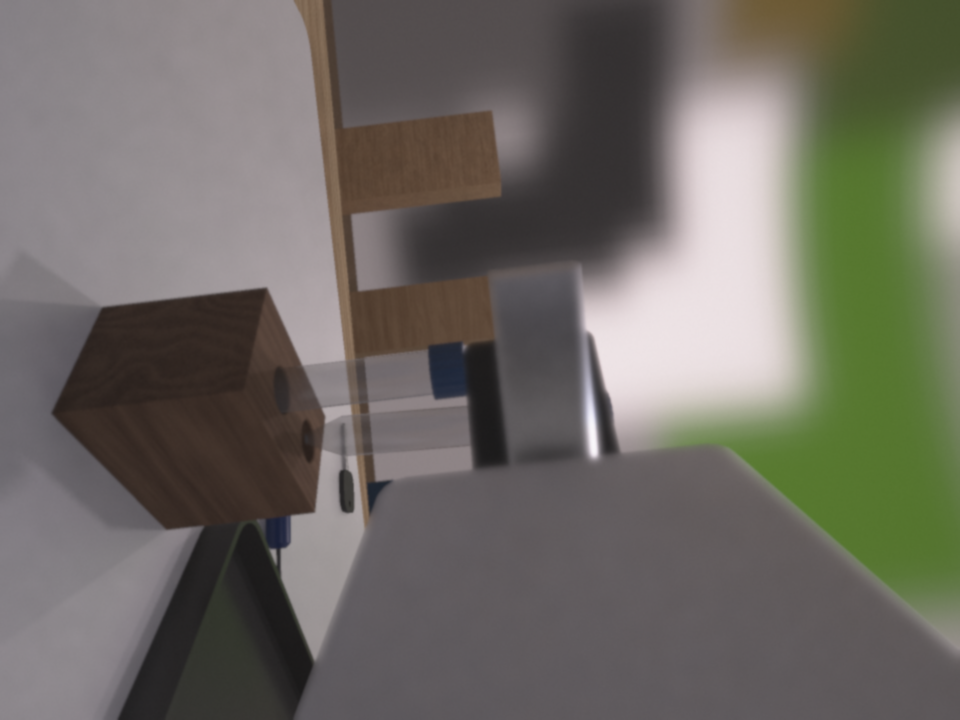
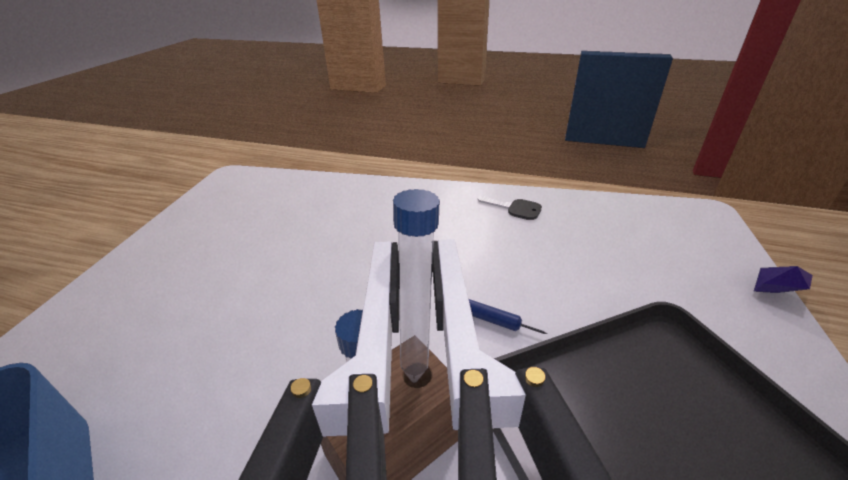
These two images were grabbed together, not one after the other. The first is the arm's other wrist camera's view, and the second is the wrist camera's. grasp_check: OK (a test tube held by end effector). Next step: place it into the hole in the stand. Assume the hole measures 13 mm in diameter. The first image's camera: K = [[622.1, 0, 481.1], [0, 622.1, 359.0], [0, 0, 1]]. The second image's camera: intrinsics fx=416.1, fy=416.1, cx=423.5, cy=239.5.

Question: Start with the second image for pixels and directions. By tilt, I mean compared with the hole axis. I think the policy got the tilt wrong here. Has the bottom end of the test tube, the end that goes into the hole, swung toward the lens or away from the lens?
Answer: toward
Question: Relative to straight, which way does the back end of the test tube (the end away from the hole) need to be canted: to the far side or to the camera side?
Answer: Camera side
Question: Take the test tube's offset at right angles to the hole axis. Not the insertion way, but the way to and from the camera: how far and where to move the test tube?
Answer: 2.5 mm farther from the camera
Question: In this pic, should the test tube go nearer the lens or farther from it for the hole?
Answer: Farther
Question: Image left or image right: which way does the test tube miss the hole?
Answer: Image left
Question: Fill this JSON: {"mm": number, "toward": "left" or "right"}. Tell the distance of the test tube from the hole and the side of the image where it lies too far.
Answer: {"mm": 1.6, "toward": "left"}
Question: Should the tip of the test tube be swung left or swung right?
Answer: It should be swung right.
